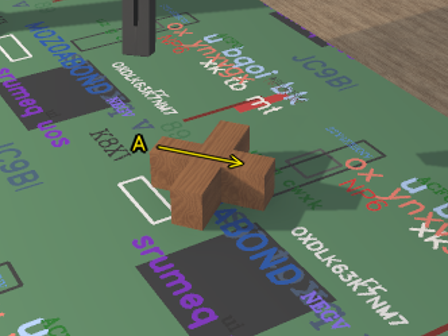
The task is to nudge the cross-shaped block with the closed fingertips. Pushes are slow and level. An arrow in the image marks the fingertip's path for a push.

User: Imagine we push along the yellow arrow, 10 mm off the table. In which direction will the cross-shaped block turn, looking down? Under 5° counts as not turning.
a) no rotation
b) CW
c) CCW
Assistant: b
